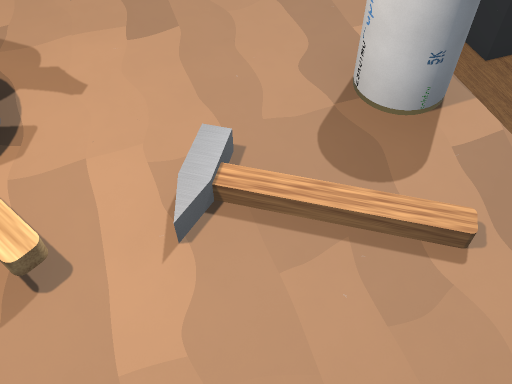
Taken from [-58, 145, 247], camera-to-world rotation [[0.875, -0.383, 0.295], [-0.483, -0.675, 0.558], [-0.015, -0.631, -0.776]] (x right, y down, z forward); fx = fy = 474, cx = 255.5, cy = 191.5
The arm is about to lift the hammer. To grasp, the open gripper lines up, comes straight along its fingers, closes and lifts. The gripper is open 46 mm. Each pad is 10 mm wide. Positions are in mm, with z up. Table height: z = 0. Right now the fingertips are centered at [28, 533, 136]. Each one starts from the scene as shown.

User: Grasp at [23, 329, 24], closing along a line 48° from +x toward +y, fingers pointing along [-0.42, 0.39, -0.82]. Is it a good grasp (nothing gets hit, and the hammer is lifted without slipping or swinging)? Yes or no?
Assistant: No

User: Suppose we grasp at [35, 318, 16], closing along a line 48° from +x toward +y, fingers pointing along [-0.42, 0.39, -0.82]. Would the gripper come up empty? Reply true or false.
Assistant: false

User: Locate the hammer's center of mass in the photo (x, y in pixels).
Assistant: [217, 175]

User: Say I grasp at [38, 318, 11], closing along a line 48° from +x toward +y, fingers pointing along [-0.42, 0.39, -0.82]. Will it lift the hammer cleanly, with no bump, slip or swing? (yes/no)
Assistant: yes

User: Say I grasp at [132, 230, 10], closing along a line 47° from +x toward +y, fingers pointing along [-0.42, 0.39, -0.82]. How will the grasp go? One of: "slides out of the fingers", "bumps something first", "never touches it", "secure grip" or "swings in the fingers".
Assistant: swings in the fingers

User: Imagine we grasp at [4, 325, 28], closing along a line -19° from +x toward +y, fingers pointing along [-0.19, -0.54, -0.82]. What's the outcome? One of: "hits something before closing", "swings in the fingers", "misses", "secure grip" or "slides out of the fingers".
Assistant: misses
